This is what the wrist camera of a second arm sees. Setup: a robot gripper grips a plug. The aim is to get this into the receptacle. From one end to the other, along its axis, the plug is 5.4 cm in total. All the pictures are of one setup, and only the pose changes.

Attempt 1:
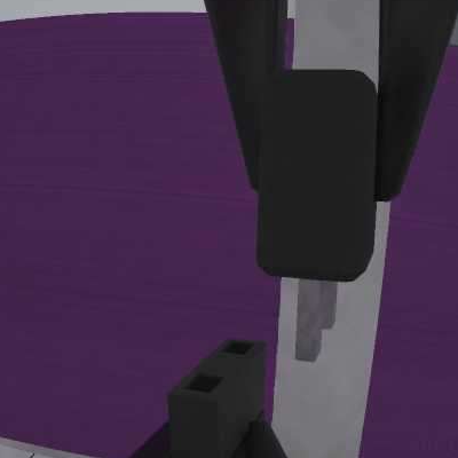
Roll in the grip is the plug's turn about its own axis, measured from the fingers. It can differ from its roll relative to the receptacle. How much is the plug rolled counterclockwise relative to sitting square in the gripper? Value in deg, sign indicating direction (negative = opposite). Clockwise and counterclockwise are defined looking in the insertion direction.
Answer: 0
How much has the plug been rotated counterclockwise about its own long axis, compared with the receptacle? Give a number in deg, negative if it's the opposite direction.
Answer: 0
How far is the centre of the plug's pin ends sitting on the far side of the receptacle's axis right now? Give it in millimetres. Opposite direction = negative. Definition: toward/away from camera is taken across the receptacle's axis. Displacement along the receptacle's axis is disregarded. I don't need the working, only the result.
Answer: -0.4
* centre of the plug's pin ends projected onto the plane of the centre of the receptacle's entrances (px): (315, 366)

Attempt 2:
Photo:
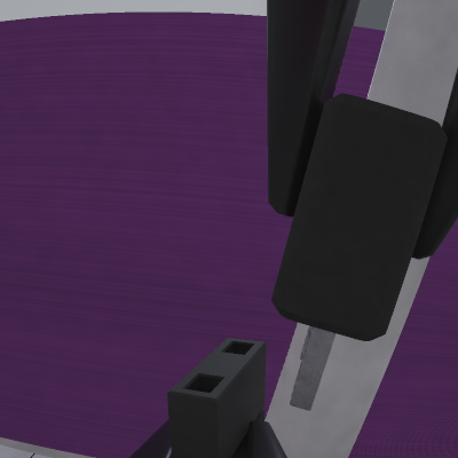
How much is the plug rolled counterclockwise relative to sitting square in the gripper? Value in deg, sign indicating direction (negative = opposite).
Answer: 14
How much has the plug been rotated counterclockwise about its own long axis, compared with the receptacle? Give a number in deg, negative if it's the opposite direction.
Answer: 7
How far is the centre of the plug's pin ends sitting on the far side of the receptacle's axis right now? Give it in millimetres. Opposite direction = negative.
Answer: -8.4
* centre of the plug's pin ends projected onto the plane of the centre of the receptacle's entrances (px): (305, 380)

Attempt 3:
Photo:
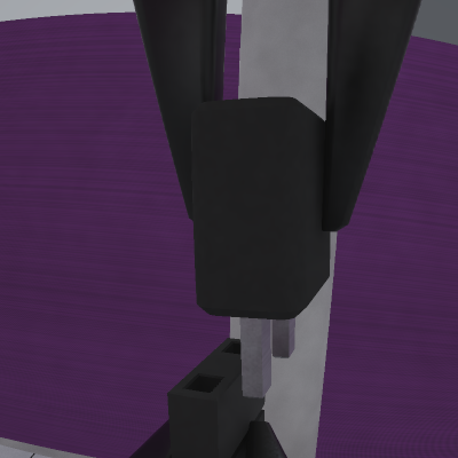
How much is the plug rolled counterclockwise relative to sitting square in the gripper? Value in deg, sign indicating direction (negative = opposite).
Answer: -6
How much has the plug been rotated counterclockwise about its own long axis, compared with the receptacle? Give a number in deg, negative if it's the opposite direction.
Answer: 0
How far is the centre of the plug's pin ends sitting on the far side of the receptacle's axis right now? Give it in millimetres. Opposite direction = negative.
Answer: -4.8
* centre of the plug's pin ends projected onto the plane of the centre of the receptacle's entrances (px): (271, 372)

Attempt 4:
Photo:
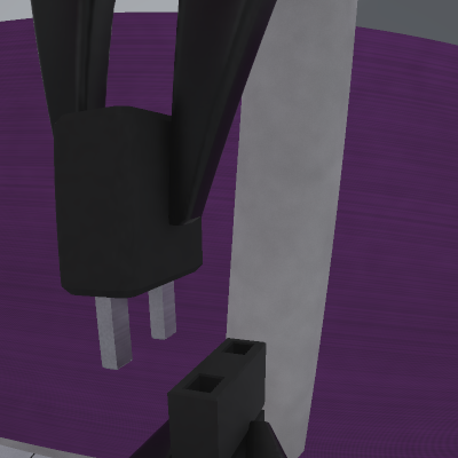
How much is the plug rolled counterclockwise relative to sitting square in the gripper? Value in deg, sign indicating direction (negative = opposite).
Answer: 0
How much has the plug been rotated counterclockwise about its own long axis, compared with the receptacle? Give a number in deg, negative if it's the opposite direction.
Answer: -1
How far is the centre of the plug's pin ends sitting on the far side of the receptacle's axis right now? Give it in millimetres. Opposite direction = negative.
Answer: 9.5
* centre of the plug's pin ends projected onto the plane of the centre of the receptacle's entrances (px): (142, 350)
